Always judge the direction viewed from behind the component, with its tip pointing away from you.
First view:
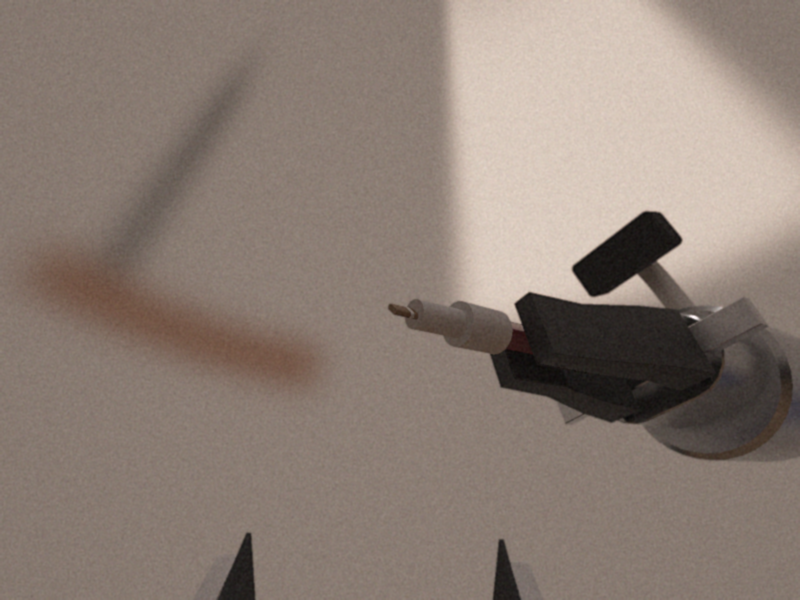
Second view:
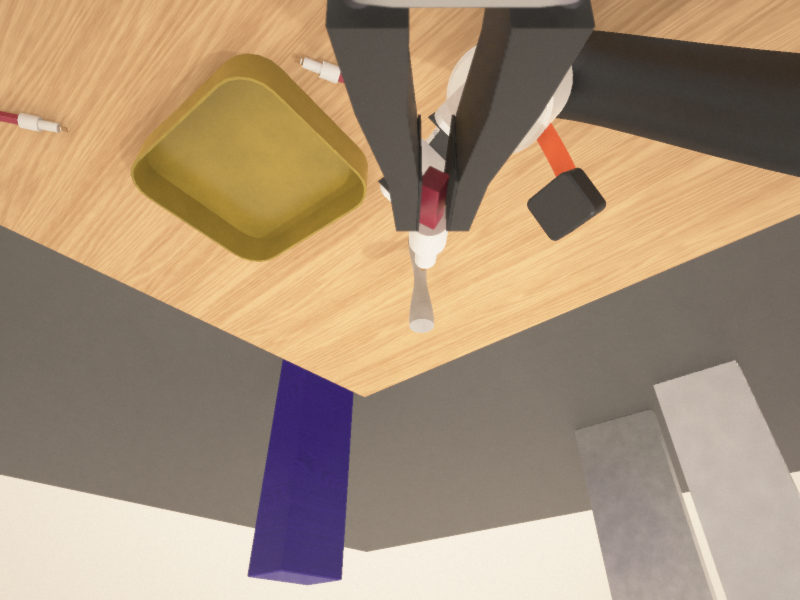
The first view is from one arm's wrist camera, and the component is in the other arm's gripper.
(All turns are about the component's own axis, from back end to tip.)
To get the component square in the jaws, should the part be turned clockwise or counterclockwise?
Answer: counterclockwise
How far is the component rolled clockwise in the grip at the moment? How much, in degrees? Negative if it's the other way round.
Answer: +31
